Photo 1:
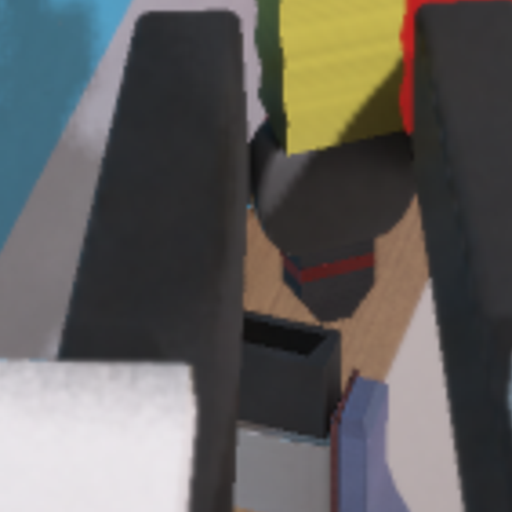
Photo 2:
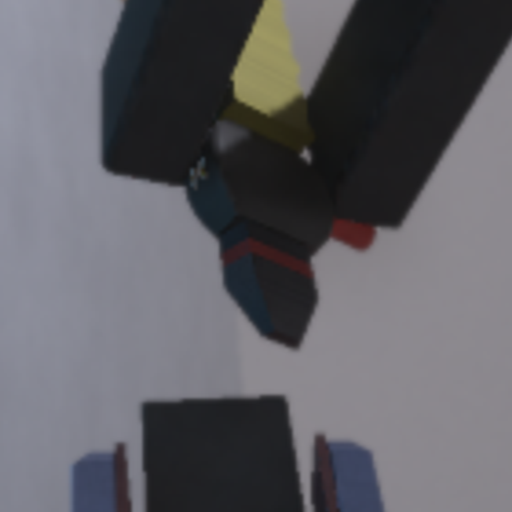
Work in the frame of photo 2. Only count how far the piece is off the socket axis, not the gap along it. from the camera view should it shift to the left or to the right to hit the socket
to the left

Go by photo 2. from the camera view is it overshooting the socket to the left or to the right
to the right

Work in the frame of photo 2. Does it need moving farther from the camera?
Yes.

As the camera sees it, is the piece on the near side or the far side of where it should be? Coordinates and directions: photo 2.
the near side

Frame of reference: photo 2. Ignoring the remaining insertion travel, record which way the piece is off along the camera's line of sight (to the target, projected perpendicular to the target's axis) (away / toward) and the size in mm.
Toward, 1 mm
